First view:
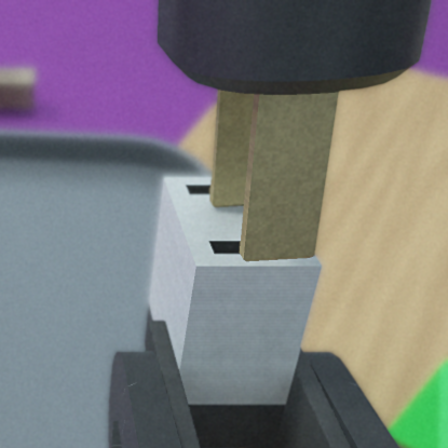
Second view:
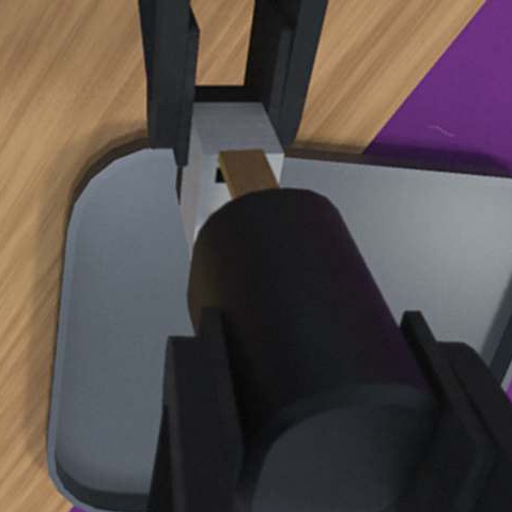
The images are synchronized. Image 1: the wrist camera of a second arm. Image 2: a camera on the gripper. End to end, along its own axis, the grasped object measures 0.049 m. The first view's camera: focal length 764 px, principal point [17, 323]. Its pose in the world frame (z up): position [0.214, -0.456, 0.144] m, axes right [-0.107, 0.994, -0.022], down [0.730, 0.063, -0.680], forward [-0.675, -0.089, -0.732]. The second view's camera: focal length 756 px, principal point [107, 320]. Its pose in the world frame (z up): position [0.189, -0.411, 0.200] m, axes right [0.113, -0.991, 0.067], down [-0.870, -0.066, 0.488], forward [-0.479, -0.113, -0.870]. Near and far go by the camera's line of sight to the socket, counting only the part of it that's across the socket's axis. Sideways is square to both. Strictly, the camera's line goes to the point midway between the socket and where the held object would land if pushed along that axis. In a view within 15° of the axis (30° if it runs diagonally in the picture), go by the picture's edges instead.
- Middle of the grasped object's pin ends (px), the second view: [233, 190]
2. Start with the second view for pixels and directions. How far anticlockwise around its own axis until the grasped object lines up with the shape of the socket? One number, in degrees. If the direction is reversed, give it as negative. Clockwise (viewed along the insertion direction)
0
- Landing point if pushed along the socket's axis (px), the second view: [232, 187]
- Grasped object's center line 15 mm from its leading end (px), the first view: [274, 70]
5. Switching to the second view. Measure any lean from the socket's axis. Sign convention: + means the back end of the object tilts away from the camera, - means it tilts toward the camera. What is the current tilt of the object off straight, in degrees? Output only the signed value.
+6
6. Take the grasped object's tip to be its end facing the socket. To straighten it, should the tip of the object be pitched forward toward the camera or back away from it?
The tip should be pitched back away from the camera.
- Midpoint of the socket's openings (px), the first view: [234, 216]
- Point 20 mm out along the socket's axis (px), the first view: [272, 10]
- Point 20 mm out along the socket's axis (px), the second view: [261, 295]
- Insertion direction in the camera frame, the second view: [-0.04, -0.66, 0.75]
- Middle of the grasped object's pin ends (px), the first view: [257, 229]
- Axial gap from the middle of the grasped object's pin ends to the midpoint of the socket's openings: 0.9 mm
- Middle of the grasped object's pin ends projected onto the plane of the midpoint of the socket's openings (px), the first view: [255, 237]
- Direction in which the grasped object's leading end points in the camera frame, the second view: [-0.10, -0.71, 0.69]
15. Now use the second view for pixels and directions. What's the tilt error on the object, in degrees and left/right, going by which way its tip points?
2° left
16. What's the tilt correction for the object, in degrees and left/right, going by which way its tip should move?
2° right
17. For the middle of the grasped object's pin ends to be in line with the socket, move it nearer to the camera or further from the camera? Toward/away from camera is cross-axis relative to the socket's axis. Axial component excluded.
Further
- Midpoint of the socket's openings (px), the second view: [235, 212]
